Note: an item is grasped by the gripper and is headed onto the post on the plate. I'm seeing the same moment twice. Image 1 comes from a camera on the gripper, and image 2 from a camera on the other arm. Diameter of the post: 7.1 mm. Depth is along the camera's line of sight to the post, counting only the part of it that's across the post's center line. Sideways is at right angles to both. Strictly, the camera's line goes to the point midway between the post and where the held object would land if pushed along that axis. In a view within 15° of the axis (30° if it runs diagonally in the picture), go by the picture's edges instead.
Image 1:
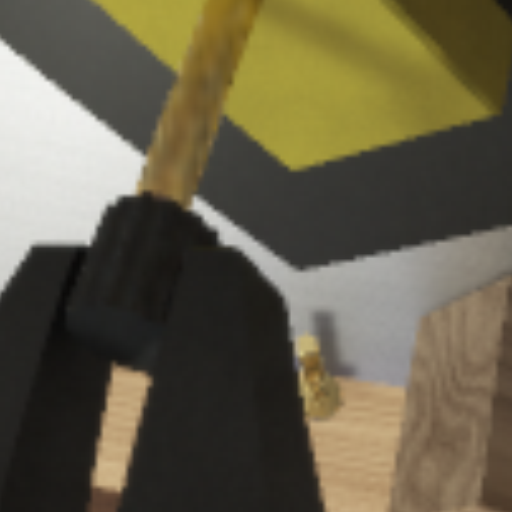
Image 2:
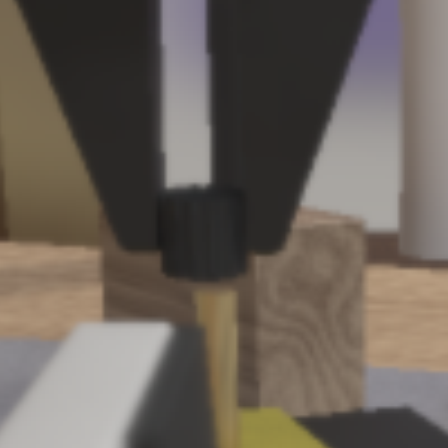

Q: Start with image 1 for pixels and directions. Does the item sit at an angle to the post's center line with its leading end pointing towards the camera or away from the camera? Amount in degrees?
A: away, 4°

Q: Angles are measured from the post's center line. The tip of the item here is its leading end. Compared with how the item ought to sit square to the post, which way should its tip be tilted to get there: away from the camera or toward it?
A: Toward it

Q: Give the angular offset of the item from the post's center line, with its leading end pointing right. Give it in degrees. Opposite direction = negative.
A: 2

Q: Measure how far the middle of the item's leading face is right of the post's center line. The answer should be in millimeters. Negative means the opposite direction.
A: 1

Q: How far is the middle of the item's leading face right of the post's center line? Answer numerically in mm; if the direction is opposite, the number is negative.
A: 1
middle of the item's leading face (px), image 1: (164, 234)
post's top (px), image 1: (160, 208)
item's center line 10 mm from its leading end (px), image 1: (138, 308)
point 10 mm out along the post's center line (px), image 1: (136, 284)
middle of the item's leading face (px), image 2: (205, 271)
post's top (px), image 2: (215, 289)
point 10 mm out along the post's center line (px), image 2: (213, 234)
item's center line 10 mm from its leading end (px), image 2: (203, 216)
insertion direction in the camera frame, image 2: [-0.03, 0.96, 0.29]
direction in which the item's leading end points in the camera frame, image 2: [-0.03, 0.93, 0.37]
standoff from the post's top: 3 mm
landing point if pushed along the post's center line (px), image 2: (206, 289)
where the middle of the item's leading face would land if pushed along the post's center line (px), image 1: (172, 209)

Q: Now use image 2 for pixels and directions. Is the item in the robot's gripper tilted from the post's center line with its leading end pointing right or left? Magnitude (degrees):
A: right, 1°
